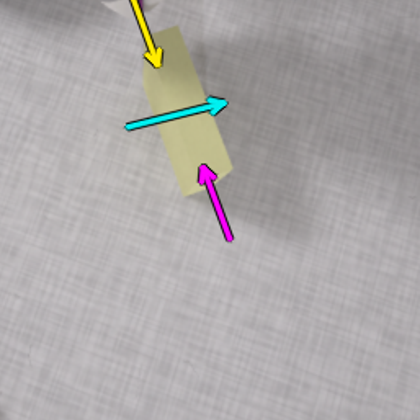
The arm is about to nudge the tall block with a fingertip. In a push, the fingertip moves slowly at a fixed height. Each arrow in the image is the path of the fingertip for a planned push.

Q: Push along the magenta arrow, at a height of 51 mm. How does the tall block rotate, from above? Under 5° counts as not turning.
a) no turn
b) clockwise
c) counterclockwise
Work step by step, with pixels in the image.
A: The push goes from (229, 238) to (203, 167).
In the image, it goes mostly up.
The center of mass is at (180, 120). Projected to the push's height, it's at (183, 114).
The push's line passes through the center of mass.
Pushing up, through the center of mass, slides it with almost no turn.
Answer: a
